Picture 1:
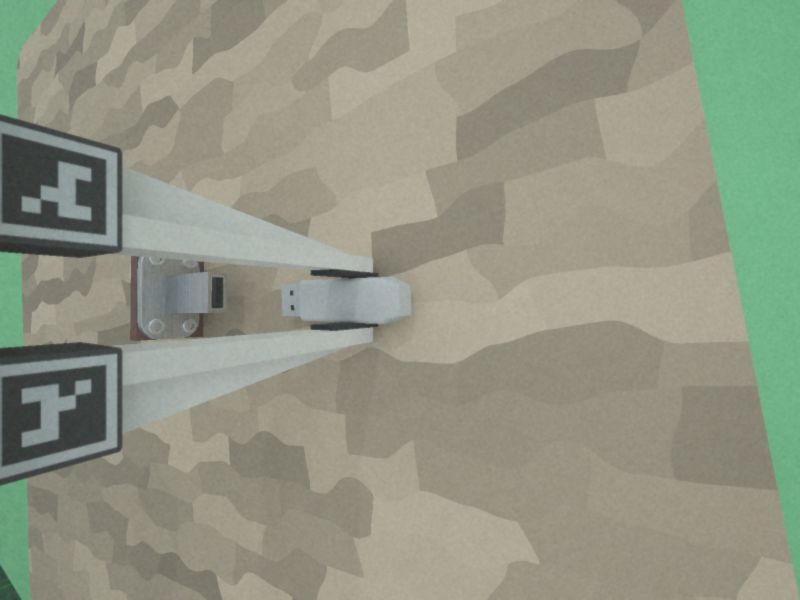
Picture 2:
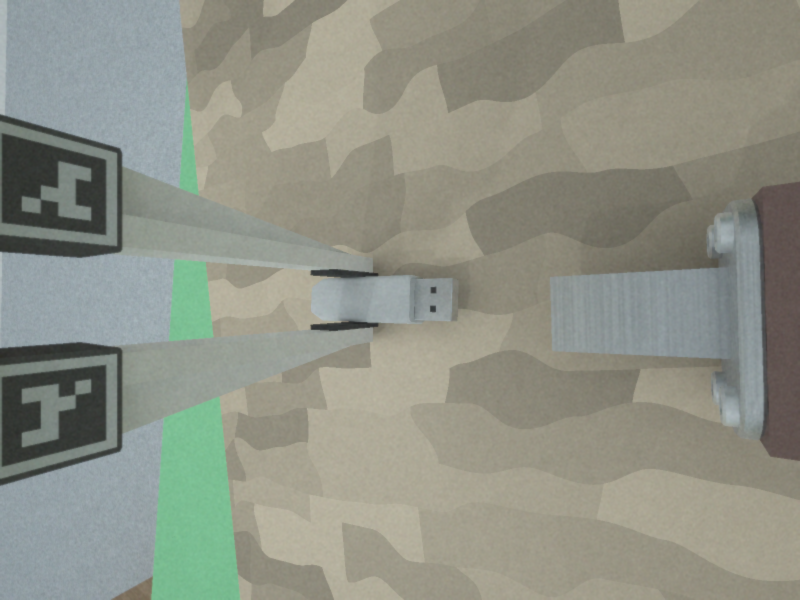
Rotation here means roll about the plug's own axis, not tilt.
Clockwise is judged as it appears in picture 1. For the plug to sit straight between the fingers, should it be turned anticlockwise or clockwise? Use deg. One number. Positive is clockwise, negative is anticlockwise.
3

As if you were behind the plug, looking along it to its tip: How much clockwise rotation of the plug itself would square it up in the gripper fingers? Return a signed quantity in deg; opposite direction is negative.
3

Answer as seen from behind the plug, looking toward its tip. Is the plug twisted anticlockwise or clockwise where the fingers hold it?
Anticlockwise
